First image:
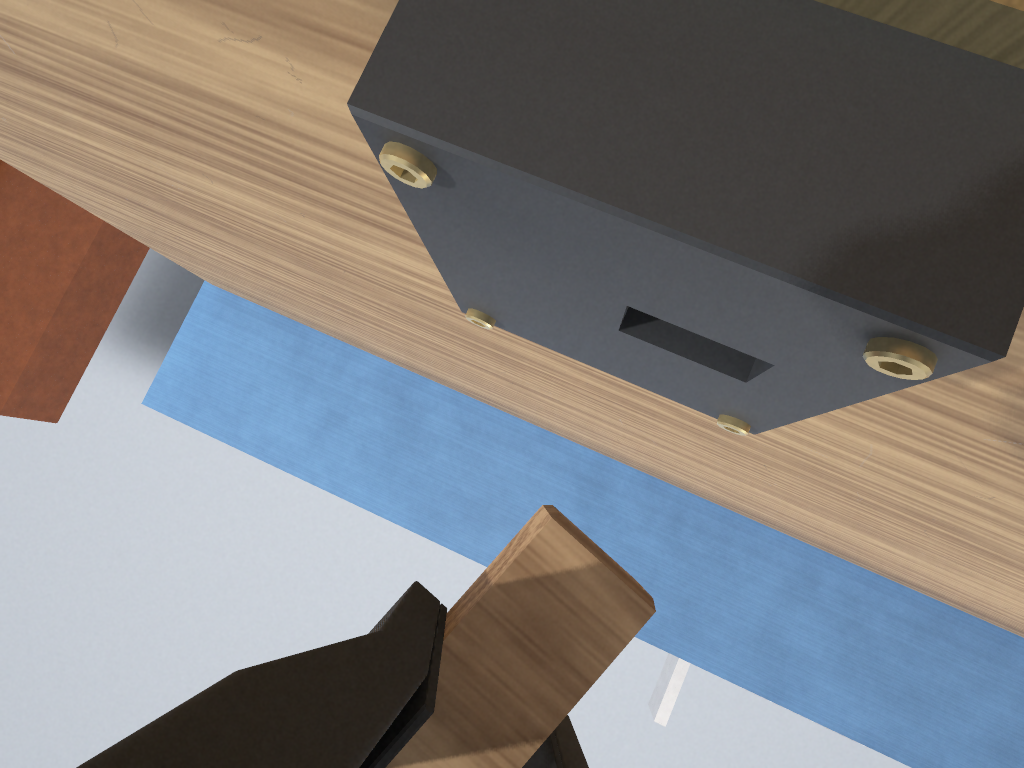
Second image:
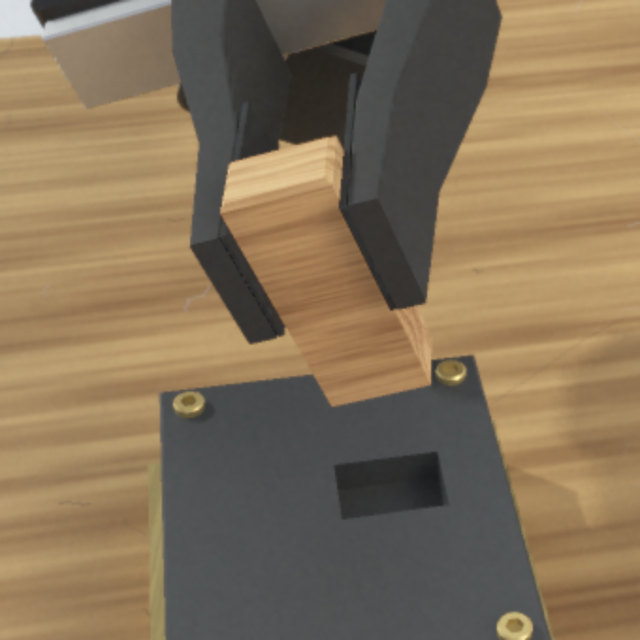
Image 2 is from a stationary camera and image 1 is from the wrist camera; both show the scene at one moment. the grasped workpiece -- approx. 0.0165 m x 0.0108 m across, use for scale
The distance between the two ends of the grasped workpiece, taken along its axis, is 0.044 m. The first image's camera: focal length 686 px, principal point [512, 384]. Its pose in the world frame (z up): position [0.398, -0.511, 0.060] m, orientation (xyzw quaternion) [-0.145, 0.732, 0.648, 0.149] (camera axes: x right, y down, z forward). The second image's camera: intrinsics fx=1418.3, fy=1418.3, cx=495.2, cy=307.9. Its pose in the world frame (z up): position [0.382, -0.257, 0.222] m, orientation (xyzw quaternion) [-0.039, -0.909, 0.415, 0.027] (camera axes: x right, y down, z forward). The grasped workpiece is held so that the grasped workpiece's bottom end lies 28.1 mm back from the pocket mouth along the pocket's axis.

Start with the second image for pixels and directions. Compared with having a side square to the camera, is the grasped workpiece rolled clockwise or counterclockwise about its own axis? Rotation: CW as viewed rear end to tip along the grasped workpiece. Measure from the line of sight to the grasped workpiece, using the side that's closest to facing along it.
Clockwise

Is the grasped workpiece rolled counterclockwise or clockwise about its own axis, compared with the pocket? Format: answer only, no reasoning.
Clockwise

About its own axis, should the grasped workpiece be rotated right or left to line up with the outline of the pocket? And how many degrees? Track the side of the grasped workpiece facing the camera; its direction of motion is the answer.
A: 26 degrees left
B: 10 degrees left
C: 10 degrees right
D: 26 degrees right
C
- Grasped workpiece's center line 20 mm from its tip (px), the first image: [493, 671]
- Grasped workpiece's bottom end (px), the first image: [600, 549]
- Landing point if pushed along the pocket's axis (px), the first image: [684, 347]

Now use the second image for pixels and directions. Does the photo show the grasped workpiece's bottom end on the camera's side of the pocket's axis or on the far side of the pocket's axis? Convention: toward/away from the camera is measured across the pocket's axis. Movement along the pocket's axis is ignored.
Camera's side

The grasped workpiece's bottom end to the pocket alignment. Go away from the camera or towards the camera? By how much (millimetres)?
1.6 mm away
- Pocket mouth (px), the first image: [689, 346]
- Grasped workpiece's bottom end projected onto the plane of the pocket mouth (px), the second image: [390, 491]
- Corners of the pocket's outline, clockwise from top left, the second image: [333, 465], [437, 451], [449, 505], [341, 519]

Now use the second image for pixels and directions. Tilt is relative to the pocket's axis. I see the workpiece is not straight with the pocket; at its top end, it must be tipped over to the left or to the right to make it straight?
It must be tipped to the right.
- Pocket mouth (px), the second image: [390, 484]

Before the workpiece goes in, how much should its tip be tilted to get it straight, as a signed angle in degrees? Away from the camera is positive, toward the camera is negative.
-2°

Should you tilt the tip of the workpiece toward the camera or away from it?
toward
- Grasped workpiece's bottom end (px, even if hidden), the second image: [384, 374]
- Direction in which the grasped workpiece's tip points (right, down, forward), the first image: [0.67, -0.74, 0.06]
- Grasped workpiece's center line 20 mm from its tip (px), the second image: [339, 288]
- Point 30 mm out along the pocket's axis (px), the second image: [384, 358]
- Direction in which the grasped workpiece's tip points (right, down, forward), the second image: [0.29, 0.68, 0.67]
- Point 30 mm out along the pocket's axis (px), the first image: [597, 566]

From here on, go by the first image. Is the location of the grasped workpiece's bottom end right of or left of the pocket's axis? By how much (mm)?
0.5 mm left

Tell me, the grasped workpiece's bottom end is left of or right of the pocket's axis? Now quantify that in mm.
0.5 mm left
